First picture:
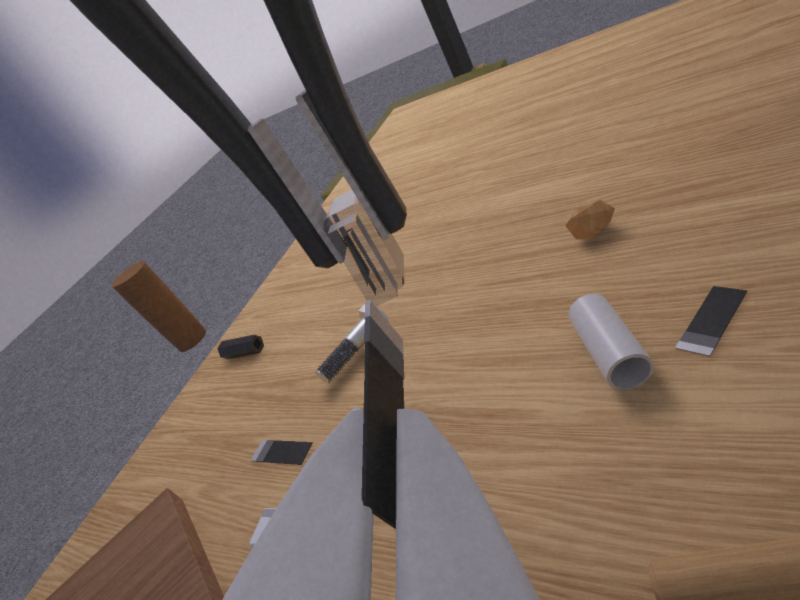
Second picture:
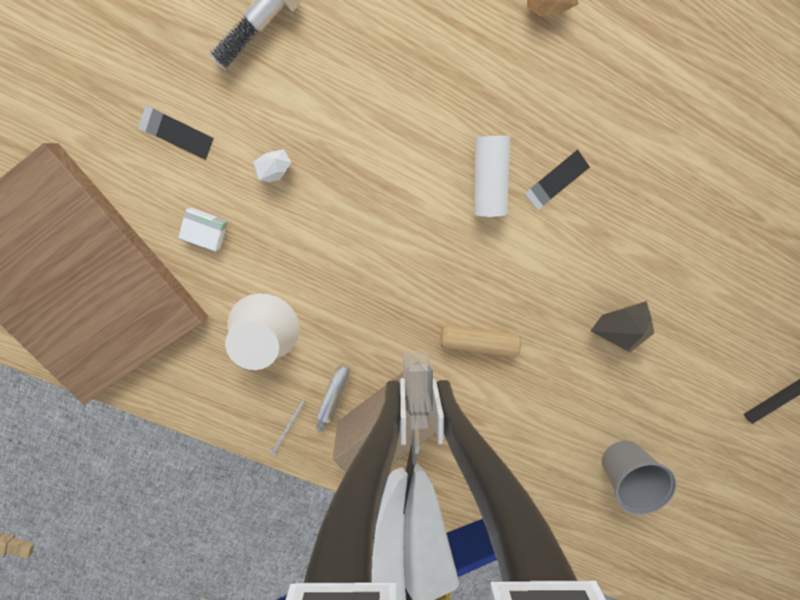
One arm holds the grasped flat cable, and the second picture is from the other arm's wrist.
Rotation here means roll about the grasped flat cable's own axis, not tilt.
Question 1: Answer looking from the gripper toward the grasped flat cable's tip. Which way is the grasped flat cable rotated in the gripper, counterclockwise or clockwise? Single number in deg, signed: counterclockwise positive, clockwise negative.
27
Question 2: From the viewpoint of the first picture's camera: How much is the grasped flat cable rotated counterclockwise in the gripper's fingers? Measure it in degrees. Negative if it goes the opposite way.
27
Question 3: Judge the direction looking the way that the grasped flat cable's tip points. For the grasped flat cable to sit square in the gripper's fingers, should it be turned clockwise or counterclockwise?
Clockwise
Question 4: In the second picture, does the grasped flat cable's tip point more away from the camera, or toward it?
Toward
